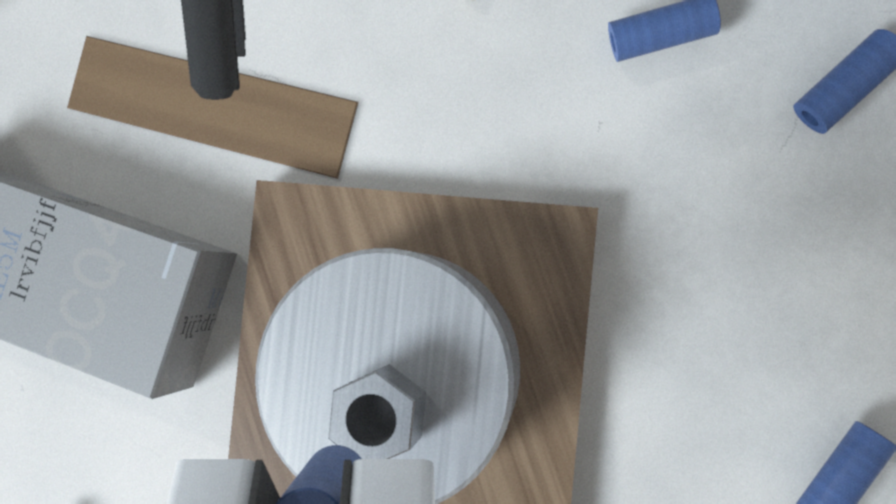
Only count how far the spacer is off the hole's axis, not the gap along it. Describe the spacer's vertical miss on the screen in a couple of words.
Too far down
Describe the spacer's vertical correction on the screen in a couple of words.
Move it up
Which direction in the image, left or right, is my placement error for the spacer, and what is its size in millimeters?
Right, 1.9 mm
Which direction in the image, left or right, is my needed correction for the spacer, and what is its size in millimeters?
Left, 1.9 mm
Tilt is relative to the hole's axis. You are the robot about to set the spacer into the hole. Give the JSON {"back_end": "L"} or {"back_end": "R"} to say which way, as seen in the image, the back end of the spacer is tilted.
{"back_end": "R"}
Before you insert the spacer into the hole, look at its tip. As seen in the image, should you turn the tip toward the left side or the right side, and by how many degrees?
The right side, 9 degrees
